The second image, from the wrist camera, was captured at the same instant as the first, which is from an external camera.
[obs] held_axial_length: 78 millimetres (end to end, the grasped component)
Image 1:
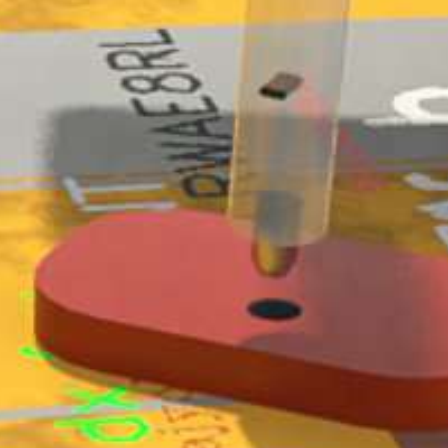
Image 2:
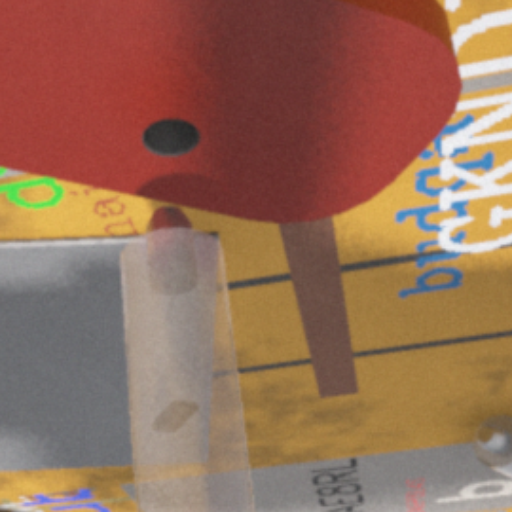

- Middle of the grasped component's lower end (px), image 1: (272, 272)
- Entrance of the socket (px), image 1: (274, 309)
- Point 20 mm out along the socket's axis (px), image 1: (283, 133)
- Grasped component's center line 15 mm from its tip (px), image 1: (285, 138)
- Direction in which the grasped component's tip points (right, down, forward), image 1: [-0.10, 0.91, 0.40]
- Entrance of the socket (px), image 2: (171, 138)
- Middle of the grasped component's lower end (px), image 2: (167, 214)
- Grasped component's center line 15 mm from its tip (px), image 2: (179, 342)
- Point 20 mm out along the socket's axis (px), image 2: (179, 308)
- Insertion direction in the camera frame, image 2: [-0.05, -0.89, 0.45]
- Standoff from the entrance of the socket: 6.2 mm
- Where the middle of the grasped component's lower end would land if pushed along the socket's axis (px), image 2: (165, 166)
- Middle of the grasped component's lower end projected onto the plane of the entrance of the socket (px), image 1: (269, 326)
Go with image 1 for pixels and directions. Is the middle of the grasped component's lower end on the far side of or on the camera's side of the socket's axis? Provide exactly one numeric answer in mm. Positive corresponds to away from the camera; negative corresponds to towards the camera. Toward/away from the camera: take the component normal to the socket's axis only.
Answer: -4.5
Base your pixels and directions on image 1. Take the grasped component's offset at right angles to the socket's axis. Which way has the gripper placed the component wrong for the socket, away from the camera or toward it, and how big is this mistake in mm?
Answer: Toward the camera, 4.5 mm.
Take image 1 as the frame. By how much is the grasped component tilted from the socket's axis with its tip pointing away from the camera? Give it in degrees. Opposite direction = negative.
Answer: 0
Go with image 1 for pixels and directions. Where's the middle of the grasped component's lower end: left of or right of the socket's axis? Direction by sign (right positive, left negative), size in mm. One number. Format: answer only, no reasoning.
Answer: -0.4
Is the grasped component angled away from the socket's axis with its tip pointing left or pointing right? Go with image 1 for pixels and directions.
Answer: Left
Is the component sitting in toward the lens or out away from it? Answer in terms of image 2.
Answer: out
